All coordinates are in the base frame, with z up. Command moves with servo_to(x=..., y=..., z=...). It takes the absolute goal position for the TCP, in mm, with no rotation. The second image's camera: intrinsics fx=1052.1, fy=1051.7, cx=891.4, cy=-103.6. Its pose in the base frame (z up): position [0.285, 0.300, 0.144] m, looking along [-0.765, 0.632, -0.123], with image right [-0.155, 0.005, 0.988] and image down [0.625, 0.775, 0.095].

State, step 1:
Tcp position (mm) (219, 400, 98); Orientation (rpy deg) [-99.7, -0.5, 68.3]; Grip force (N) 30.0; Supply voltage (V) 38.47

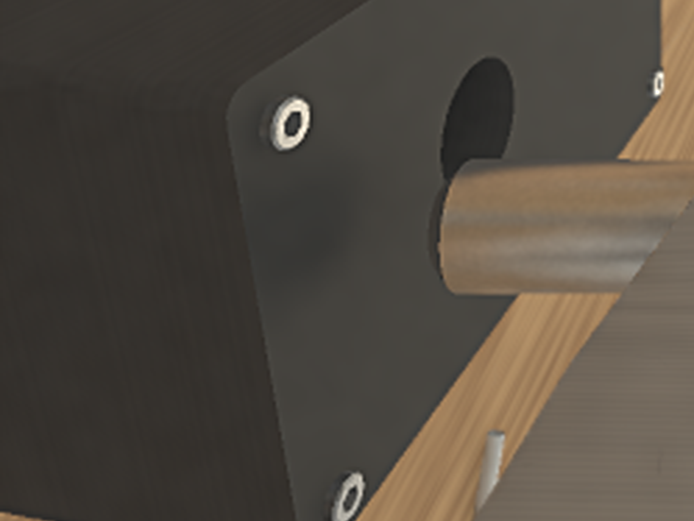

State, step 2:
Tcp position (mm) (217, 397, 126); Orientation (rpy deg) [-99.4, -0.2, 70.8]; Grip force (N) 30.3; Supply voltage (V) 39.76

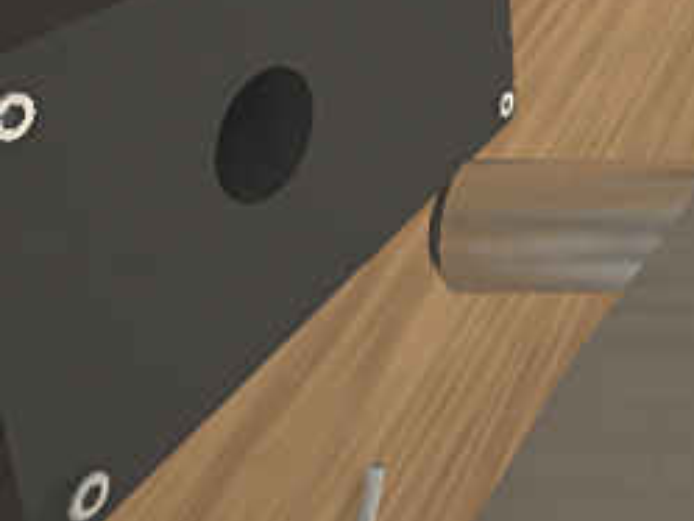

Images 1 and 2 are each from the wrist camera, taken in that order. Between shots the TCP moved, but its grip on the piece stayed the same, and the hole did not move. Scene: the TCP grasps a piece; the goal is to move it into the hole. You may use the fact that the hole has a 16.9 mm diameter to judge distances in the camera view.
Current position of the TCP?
(217, 397, 126)
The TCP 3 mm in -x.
servo_to(x=214, y=397, z=126)
